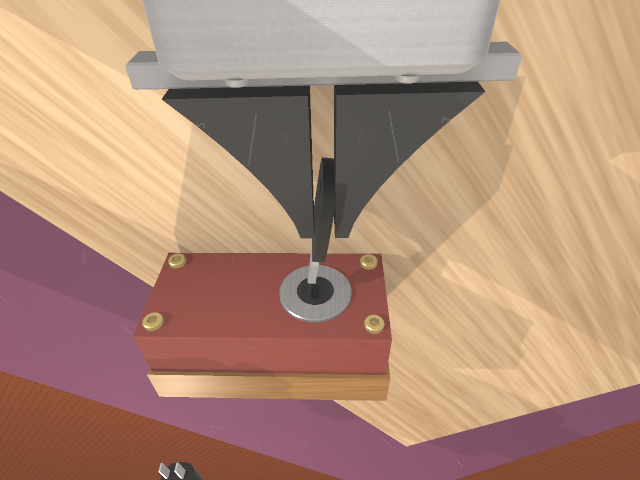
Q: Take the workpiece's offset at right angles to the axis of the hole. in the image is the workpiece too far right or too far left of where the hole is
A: too far left

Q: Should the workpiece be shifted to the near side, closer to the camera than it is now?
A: No

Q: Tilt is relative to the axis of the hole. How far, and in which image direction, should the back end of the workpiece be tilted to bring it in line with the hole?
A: 8° to the left
